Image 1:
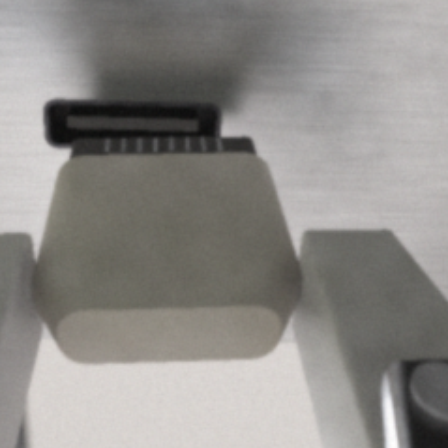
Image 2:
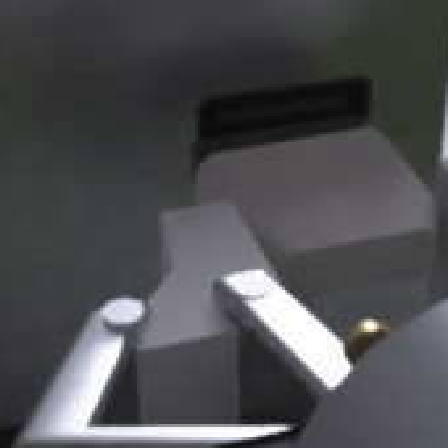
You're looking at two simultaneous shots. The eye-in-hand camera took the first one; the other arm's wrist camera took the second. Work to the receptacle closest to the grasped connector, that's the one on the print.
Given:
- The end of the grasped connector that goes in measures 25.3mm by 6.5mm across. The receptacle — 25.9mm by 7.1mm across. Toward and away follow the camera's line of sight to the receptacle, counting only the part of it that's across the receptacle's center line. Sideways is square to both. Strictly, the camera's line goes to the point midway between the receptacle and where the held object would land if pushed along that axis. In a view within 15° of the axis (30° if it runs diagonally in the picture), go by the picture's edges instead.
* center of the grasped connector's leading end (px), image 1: x=163, y=156
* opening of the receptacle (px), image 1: x=132, y=126
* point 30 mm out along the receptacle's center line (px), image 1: x=120, y=246
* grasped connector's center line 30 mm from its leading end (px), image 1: x=169, y=313
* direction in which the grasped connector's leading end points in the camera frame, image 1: [-0.04, -0.48, 0.88]
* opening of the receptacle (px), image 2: x=285, y=112
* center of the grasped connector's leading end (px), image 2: x=276, y=147
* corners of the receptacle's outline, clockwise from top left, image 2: x=202, y=102, x=367, y=79, x=364, y=121, x=201, y=144
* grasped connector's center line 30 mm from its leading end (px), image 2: x=350, y=253
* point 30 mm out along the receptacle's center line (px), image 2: x=361, y=214
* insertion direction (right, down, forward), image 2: [-0.31, -0.55, 0.78]
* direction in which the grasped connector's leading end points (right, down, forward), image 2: [-0.29, -0.52, 0.80]
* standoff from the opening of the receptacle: 0.95 cm
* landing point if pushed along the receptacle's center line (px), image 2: x=254, y=116
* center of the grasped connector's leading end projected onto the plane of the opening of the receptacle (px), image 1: x=163, y=126
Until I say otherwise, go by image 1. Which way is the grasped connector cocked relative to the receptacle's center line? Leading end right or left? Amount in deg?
left, 1 degree
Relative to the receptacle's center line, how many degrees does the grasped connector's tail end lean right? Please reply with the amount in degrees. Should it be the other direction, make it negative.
1
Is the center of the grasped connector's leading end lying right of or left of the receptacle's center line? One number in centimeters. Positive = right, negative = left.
0.47
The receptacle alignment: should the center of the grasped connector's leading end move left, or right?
left
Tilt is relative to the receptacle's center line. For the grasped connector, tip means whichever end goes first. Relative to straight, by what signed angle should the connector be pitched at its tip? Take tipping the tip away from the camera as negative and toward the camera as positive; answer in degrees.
-2°
